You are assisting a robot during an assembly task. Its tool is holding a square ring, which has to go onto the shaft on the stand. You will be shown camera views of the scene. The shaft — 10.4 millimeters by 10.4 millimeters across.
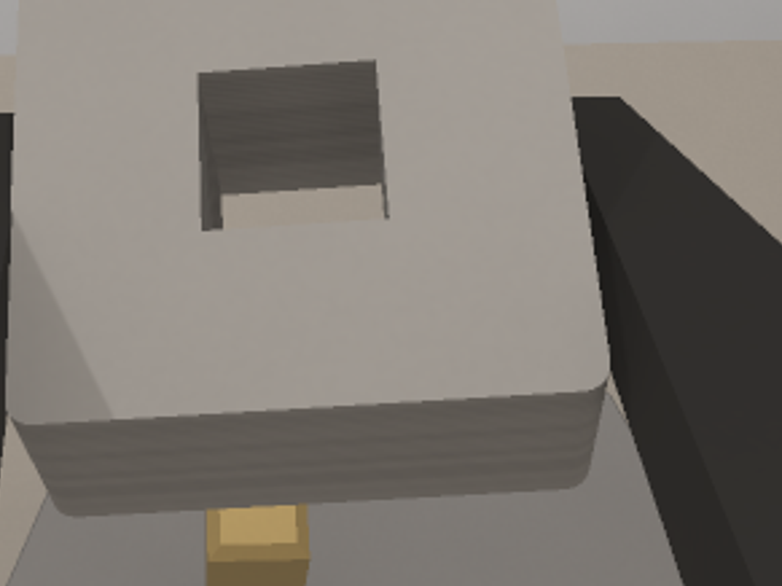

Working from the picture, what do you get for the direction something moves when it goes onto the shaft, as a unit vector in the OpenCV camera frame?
[0.00, 0.50, 0.87]

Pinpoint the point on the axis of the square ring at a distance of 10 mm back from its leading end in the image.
(297, 197)

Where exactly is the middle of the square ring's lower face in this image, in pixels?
(305, 261)

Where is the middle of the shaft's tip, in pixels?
(257, 506)

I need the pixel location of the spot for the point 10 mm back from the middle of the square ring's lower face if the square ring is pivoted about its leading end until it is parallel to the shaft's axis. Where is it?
(312, 201)

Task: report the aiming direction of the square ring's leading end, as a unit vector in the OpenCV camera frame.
[0.10, 0.53, 0.84]

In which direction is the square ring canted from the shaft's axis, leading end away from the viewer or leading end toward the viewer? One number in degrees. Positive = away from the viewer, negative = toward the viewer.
-1.3

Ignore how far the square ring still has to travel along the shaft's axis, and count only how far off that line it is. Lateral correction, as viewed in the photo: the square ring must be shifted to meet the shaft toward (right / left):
Left

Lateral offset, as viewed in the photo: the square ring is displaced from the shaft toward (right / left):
Right

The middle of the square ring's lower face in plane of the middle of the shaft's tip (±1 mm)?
No

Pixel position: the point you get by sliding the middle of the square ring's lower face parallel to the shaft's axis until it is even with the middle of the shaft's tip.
(277, 505)
